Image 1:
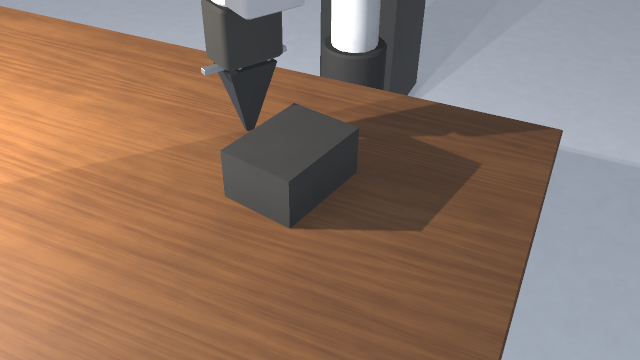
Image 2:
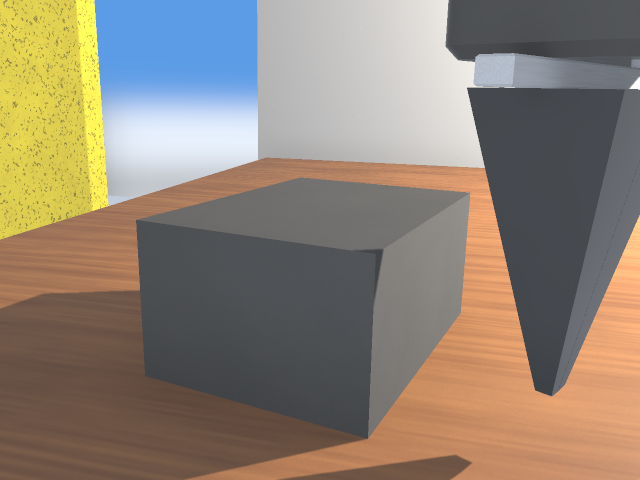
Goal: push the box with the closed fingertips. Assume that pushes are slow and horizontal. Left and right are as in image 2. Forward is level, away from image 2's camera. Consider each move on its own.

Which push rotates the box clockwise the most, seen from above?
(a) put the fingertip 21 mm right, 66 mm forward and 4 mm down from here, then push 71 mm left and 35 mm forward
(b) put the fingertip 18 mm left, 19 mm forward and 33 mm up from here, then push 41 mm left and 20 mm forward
(b)

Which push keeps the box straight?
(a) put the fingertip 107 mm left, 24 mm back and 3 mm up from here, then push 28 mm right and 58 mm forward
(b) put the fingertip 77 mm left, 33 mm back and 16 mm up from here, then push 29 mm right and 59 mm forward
(a)

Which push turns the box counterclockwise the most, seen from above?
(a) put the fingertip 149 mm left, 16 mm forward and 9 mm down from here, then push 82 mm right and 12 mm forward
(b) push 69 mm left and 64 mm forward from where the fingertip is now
(a)
